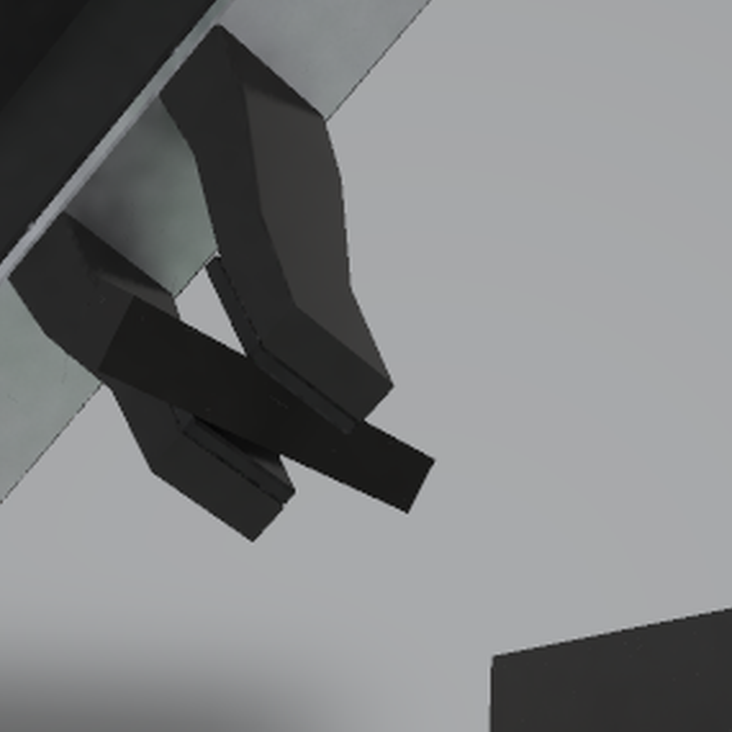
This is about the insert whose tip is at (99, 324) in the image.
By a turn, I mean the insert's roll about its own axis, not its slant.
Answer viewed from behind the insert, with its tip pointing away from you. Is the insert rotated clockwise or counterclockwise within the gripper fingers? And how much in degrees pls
18.3° clockwise
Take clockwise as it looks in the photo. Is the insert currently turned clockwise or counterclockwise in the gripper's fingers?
Counterclockwise
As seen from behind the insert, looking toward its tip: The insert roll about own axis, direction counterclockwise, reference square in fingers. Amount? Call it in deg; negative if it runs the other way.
-18.3
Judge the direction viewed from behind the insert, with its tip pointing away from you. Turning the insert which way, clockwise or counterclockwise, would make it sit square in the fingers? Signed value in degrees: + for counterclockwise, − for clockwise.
18.3
